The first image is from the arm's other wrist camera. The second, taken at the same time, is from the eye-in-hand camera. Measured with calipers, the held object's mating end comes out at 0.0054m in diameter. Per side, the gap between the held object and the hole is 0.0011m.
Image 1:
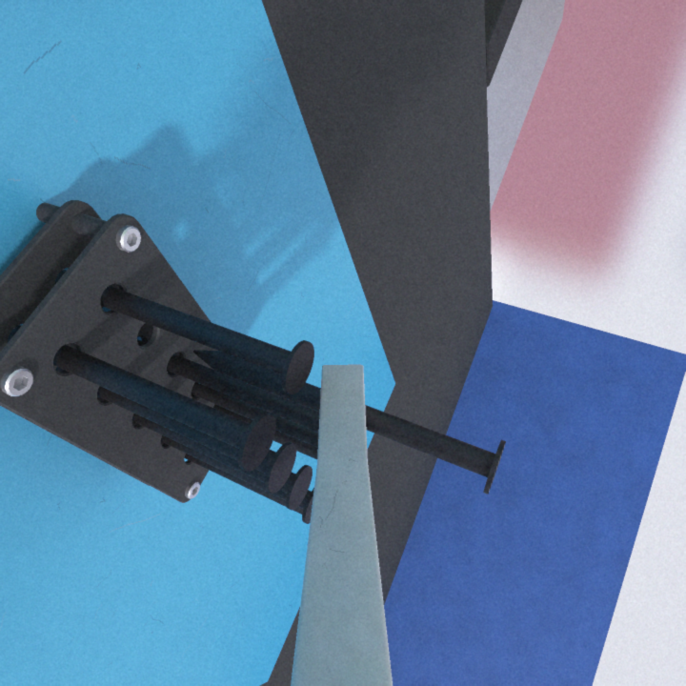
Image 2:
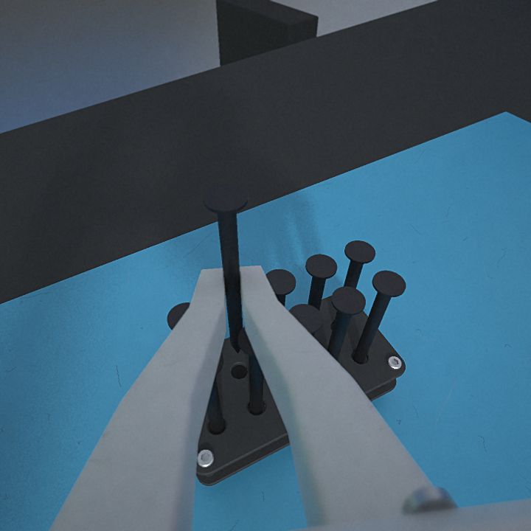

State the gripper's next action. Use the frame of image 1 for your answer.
It's lined up and straight, so guide it straight in.
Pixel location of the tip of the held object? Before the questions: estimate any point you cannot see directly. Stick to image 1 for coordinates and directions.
[194, 351]
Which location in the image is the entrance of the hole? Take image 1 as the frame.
[148, 335]
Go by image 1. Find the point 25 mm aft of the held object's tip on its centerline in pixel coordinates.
[274, 382]
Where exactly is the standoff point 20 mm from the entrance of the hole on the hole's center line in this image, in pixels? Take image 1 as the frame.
[207, 358]
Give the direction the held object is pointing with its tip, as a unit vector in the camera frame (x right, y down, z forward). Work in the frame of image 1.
[-0.89, -0.30, 0.35]
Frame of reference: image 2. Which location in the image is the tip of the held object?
[237, 352]
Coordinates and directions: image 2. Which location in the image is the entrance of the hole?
[239, 370]
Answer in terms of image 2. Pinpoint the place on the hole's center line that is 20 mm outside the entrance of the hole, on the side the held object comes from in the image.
[237, 347]
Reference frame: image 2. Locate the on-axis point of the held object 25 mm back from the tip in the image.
[235, 318]
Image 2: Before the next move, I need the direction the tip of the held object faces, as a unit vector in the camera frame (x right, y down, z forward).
[-0.01, 0.67, 0.74]
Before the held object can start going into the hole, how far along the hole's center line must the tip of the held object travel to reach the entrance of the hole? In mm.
15 mm
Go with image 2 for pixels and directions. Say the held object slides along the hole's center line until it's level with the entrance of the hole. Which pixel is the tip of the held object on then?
[239, 369]
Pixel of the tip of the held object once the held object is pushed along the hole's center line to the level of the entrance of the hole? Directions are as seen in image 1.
[149, 334]
